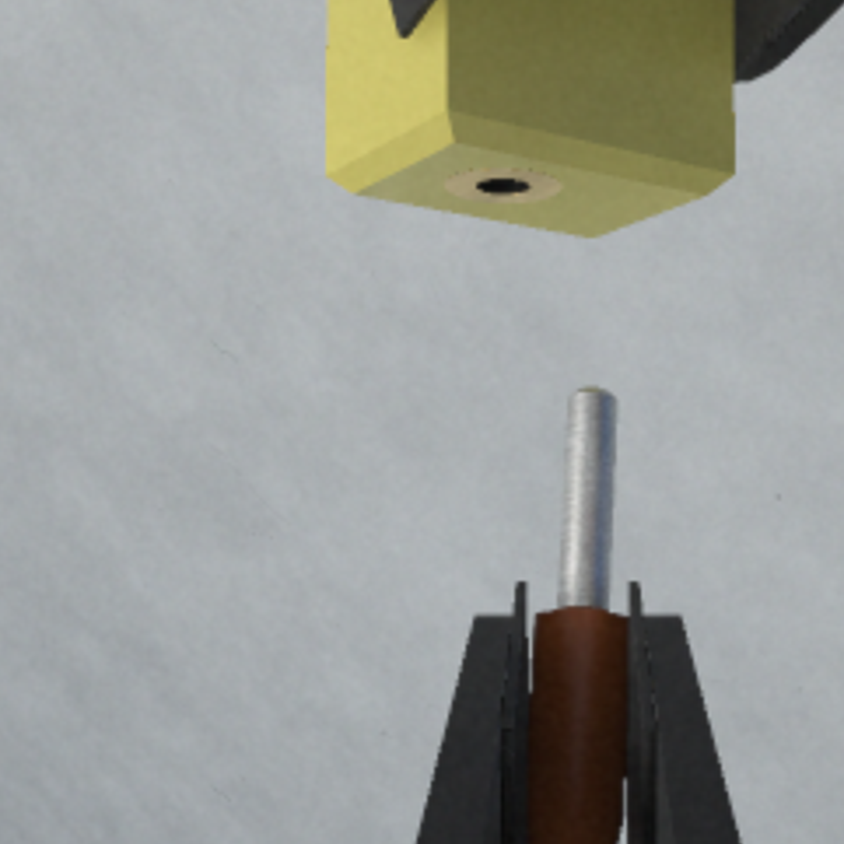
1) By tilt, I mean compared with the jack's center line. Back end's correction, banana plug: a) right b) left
a
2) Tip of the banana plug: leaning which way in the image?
Right
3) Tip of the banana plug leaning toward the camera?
No
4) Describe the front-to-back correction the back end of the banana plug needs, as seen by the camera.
Leaning away from the camera
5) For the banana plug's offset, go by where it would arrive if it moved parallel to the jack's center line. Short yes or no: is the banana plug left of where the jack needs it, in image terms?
No
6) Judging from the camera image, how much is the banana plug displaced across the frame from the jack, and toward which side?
7 mm toward the right
